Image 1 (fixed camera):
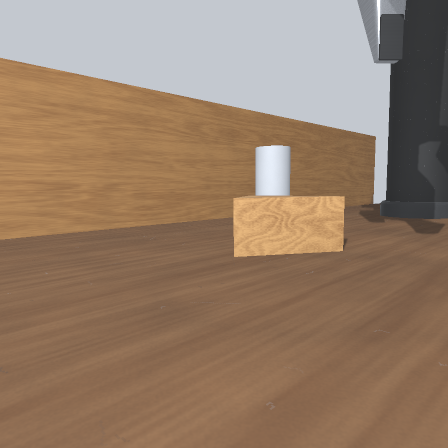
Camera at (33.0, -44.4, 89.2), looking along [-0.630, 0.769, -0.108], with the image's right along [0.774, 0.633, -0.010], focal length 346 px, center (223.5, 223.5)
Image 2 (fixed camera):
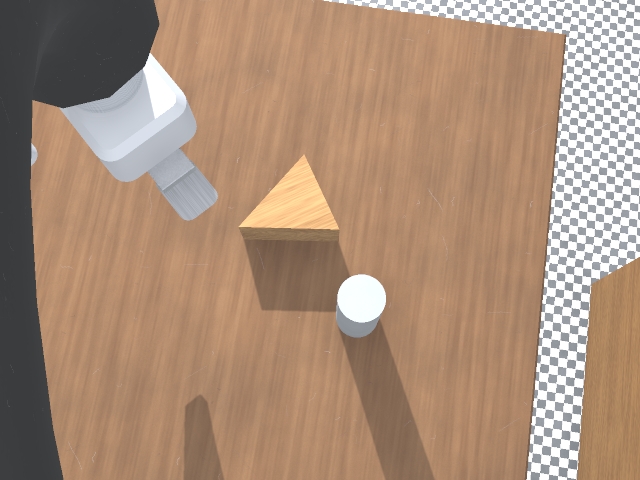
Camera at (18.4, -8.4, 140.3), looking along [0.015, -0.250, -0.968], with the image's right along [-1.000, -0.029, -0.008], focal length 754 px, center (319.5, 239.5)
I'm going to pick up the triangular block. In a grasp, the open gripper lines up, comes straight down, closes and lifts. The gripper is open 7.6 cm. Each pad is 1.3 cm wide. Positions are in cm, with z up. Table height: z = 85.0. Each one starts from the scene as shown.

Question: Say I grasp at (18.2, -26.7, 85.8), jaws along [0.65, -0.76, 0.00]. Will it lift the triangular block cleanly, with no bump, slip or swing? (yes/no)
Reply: no

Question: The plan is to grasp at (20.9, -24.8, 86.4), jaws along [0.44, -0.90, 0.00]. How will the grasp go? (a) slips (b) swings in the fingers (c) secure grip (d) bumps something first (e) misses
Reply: c

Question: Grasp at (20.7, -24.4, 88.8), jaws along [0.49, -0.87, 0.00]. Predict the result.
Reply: The fingers miss it, and close on air.

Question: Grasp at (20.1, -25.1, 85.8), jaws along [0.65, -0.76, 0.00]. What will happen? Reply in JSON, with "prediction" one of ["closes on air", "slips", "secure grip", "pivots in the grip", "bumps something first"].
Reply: {"prediction": "secure grip"}
